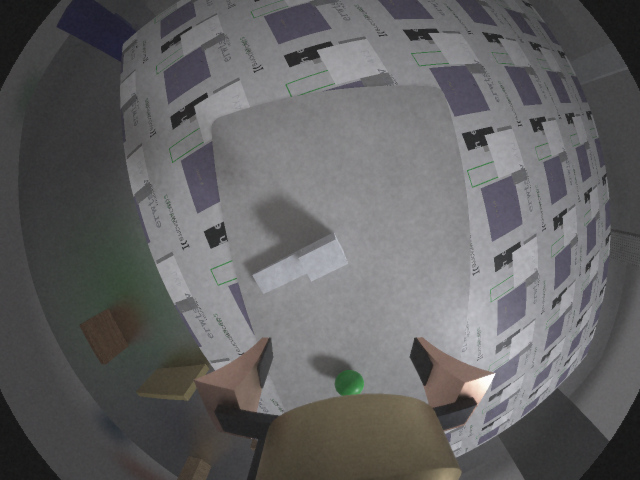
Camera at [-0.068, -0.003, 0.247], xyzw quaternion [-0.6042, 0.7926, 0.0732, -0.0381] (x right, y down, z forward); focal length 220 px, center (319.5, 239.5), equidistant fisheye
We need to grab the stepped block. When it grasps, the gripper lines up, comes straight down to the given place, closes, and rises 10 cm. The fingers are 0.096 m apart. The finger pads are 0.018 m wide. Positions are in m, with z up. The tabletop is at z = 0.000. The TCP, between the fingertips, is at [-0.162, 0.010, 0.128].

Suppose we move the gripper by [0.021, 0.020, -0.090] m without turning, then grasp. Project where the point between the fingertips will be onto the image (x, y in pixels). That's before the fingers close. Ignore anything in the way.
[313, 284]

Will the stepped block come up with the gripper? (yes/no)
no

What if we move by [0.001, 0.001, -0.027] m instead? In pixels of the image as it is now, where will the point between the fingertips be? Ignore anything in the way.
[339, 328]

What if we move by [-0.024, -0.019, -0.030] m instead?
[370, 344]
